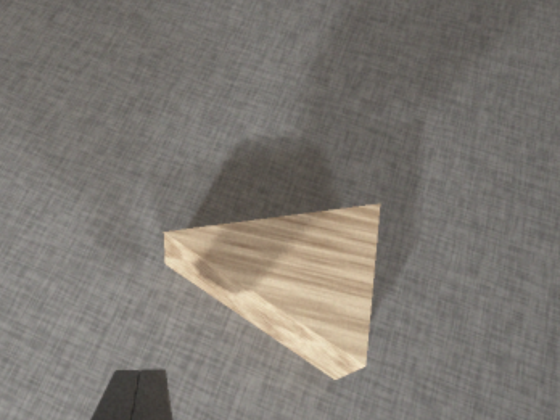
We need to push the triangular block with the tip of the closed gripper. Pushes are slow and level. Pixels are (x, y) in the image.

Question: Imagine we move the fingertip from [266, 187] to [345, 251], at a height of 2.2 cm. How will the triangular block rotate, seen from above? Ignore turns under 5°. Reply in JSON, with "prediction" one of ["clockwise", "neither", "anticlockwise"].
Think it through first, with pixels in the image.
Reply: In the image, it goes mostly right.
The center of mass is at [291, 278].
The push's line passes above the center of mass.
Pushing right, above the center of mass, turns it clockwise.
Answer: {"prediction": "clockwise"}
